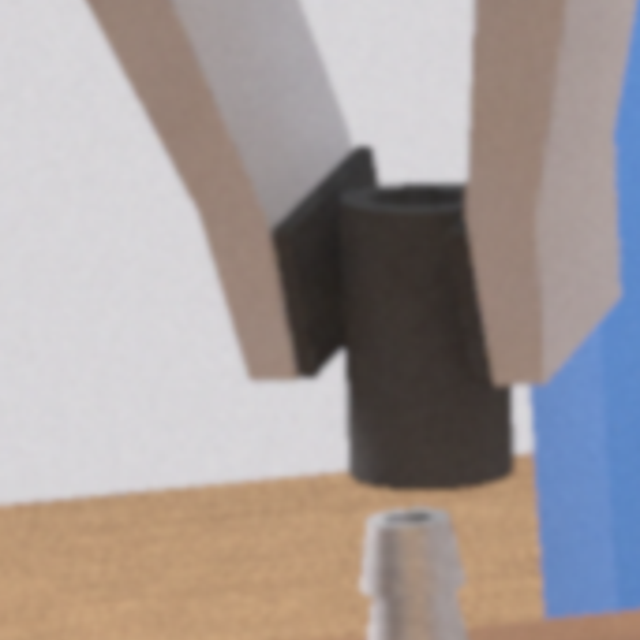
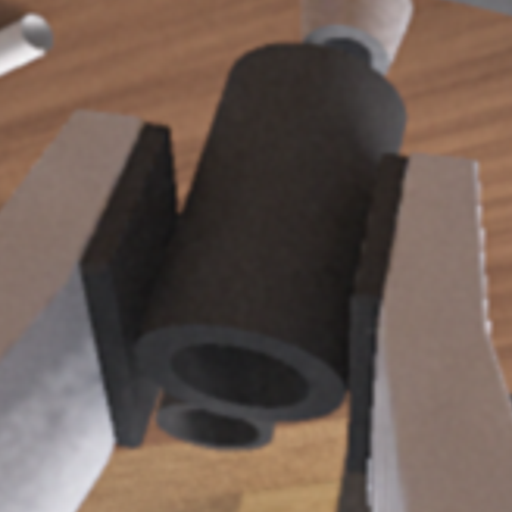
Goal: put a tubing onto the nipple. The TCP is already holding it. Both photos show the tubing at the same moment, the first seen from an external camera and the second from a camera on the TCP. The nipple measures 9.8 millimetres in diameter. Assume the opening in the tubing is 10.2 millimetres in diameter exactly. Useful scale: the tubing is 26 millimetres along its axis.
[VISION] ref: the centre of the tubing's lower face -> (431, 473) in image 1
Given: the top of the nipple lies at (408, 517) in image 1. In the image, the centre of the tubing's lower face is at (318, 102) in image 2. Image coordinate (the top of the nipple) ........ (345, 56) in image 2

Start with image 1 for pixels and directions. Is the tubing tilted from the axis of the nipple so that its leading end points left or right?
Left
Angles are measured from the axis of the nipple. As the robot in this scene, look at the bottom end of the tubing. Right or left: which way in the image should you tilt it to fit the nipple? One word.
right
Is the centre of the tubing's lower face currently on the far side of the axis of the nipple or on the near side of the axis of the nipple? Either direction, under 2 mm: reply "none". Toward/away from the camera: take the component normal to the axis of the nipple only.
none
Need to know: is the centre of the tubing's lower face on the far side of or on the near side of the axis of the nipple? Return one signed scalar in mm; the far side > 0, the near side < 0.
1.0
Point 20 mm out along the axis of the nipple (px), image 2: (304, 252)
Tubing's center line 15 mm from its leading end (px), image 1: (427, 316)
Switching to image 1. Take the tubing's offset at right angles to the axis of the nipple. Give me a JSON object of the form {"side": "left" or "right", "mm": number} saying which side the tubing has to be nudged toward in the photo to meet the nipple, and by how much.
{"side": "left", "mm": 2.4}
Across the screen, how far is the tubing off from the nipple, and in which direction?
2.4 mm to the right
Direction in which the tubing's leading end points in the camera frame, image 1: [0.03, 0.97, 0.24]
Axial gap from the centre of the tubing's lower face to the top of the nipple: 3.8 mm
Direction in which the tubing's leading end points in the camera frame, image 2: [0.11, -0.83, 0.55]
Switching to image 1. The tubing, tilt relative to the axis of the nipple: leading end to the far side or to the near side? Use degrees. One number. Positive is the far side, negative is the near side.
1
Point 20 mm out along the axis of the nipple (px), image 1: (393, 307)
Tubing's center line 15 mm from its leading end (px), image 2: (276, 248)
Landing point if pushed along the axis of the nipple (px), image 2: (325, 68)
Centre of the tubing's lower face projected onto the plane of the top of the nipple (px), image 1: (434, 513)
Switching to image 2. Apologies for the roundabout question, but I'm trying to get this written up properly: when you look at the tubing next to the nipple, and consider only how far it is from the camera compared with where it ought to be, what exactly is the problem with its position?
It's too far from the camera
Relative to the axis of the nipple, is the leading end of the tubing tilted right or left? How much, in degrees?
3° right
